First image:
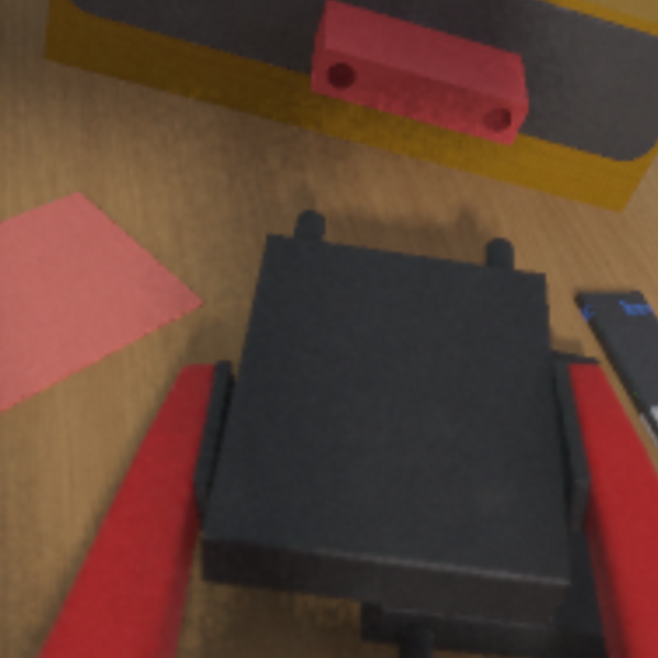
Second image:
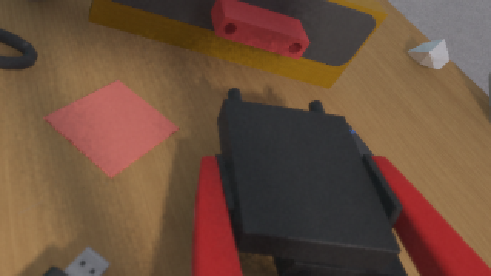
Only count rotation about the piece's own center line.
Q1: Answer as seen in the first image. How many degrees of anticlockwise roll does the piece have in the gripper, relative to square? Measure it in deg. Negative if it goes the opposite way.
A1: -8
